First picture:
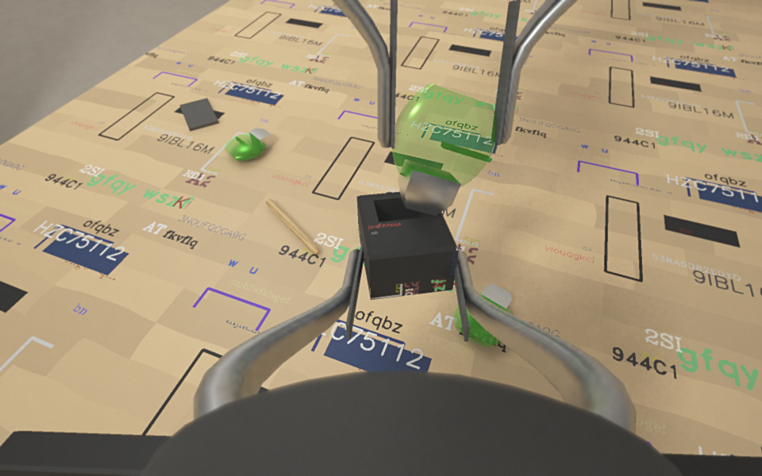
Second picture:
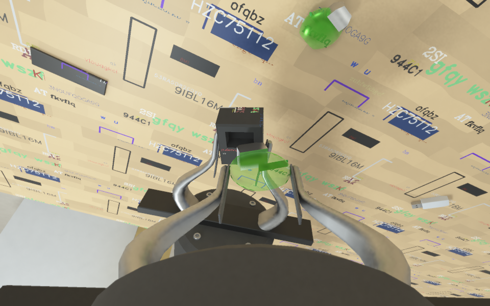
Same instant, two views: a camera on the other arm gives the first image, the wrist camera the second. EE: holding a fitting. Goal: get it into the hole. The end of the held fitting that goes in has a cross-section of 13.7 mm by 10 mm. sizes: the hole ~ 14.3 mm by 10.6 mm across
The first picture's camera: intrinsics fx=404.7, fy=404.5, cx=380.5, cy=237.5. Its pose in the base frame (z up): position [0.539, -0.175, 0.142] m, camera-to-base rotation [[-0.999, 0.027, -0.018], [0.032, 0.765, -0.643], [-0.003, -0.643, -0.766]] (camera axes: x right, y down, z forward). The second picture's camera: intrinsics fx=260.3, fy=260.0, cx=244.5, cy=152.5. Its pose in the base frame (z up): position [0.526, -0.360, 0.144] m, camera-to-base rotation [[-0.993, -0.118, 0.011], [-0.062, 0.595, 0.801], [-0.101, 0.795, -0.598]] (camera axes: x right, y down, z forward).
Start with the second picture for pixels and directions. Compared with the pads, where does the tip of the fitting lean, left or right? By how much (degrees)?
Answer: Left, 18 degrees

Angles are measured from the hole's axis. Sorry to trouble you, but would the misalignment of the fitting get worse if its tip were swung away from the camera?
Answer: Yes

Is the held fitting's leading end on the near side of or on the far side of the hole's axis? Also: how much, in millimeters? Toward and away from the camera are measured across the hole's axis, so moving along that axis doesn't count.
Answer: Far side, 3.1 mm

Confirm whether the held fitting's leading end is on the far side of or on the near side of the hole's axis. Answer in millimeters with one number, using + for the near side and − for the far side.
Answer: -3.1

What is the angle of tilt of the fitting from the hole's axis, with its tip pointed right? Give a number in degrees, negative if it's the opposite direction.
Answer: -19

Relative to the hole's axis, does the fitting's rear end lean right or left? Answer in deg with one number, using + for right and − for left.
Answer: +19

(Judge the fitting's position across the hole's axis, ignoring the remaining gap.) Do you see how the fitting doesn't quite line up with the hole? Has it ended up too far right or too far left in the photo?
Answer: It's ended up too far right.

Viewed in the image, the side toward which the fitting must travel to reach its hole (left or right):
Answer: Left
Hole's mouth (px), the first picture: [400, 208]
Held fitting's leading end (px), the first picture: [418, 207]
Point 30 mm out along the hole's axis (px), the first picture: [403, 107]
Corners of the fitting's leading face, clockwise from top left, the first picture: [401, 199], [429, 206], [435, 215], [406, 208]
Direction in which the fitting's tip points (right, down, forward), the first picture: [-0.31, 0.87, 0.39]
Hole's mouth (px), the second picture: [239, 140]
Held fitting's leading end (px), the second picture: [247, 149]
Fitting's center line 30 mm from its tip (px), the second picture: [267, 182]
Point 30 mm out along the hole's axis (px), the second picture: [232, 185]
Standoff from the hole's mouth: 2.5 mm
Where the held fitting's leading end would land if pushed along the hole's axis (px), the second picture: [248, 145]
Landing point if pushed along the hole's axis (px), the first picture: [417, 214]

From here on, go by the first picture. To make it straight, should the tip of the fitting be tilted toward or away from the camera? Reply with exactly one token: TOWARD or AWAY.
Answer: AWAY

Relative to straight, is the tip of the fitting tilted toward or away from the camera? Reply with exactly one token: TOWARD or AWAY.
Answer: TOWARD
